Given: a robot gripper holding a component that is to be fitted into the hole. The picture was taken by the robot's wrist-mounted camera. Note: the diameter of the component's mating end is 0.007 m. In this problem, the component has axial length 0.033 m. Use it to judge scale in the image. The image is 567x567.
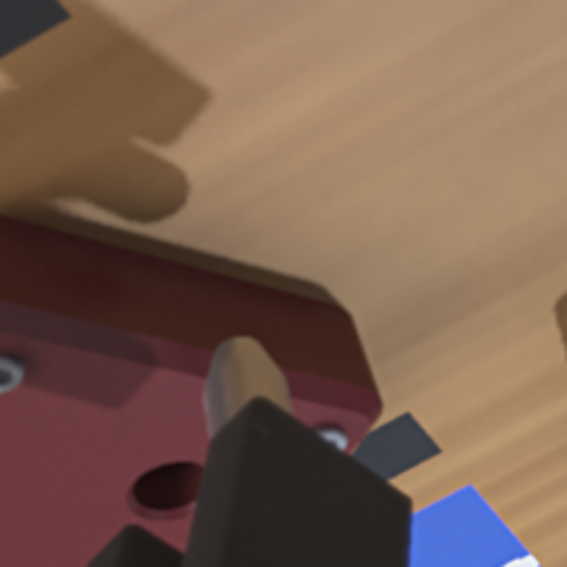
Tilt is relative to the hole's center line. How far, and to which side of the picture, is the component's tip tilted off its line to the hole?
5° to the right
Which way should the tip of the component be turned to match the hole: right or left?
Left
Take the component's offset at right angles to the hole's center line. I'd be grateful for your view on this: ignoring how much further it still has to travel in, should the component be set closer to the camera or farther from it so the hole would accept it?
farther
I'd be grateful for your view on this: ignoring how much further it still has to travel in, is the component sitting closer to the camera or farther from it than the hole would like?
closer
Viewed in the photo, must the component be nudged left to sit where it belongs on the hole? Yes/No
Yes
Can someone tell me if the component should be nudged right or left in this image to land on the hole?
It should be nudged left.
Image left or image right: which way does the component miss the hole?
Image right
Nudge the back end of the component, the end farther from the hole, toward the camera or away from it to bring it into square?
Toward the camera
